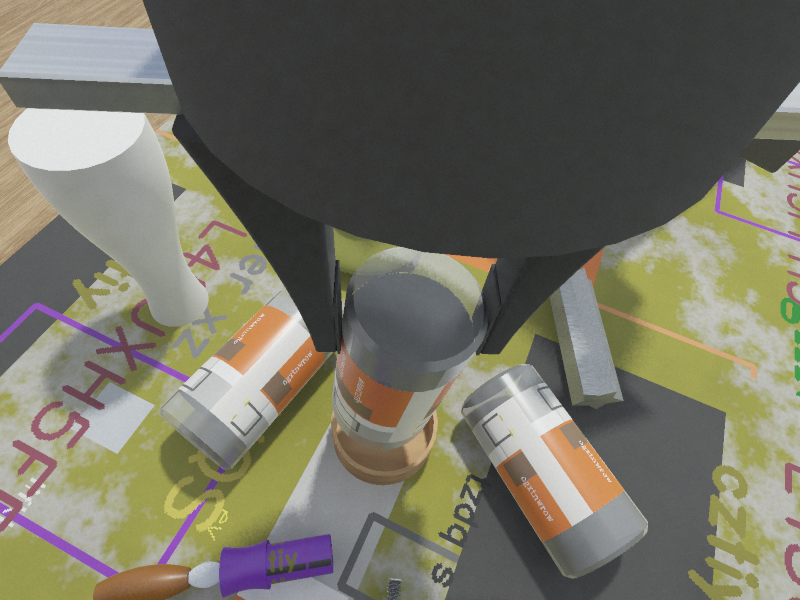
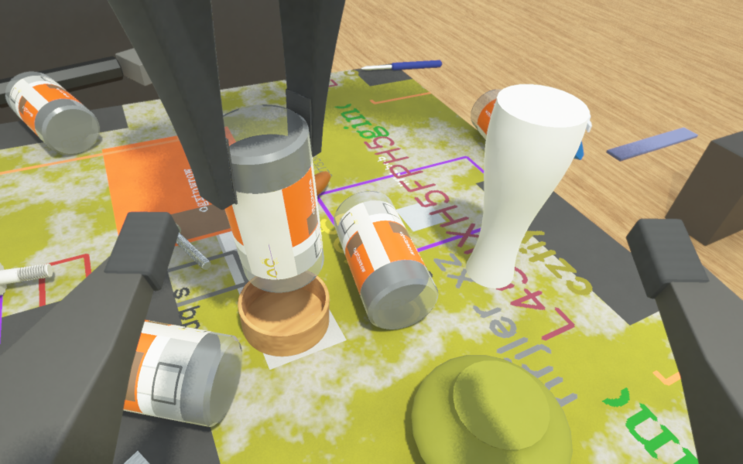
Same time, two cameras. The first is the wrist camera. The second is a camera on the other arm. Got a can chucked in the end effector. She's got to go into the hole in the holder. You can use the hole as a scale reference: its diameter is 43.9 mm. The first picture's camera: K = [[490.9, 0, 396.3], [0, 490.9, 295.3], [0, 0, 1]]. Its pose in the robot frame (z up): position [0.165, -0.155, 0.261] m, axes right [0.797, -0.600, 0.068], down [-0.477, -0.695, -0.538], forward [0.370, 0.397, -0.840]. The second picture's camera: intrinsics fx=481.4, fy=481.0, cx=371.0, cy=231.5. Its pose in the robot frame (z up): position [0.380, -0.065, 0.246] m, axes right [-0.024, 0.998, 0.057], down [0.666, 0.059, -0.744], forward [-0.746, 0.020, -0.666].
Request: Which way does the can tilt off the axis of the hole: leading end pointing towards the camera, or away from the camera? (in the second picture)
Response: Away
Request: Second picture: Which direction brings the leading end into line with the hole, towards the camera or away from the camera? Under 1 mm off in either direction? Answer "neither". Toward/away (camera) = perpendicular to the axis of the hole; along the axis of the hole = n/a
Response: Towards
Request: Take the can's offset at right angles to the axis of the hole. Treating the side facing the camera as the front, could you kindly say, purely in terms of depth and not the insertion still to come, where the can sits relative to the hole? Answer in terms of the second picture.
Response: Behind it
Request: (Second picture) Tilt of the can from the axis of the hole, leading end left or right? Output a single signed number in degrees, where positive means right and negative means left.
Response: 4
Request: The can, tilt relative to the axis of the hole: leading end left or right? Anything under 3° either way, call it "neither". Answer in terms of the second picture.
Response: Right
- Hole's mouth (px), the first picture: (384, 420)
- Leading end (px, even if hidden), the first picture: (381, 401)
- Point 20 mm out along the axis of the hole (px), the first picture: (387, 404)
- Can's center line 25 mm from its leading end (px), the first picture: (390, 377)
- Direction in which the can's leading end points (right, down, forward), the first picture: [-0.16, 0.52, 0.84]
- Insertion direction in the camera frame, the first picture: [-0.07, 0.54, 0.84]
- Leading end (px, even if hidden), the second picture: (284, 263)
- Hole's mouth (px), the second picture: (284, 298)
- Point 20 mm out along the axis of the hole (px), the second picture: (281, 272)
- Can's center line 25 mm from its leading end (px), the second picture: (277, 227)
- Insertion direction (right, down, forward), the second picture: [-0.06, 0.74, 0.67]
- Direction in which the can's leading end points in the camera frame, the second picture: [0.01, 0.70, 0.71]
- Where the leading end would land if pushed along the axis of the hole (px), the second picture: (287, 295)
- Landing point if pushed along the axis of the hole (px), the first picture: (378, 420)
